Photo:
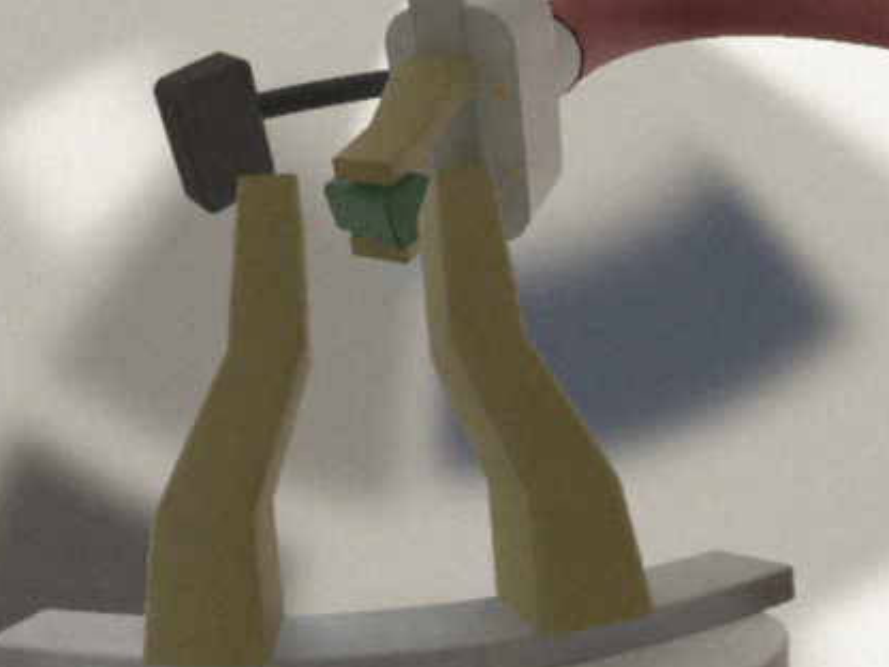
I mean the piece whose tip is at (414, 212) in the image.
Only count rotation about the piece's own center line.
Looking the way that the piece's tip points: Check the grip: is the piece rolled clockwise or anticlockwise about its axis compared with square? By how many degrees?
clockwise, 7°

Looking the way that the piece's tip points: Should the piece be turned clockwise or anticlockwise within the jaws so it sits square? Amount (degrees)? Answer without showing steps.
anticlockwise, 7°
